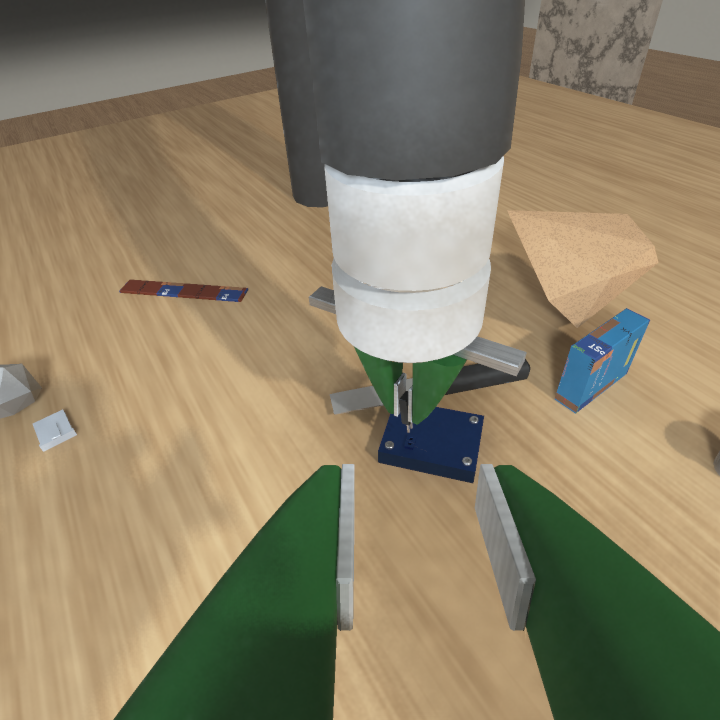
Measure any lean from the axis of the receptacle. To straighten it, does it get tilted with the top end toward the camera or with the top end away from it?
Top toward

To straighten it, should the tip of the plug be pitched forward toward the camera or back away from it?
The tip should be pitched back away from the camera.

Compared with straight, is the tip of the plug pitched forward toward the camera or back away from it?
The tip is pitched forward toward the camera.

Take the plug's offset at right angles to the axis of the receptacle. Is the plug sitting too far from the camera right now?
No

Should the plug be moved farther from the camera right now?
Yes

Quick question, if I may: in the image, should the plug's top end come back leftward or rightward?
It should come back 7° rightward.

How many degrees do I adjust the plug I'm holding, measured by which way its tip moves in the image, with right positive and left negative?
-7°

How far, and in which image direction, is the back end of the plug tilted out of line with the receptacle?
7° to the left
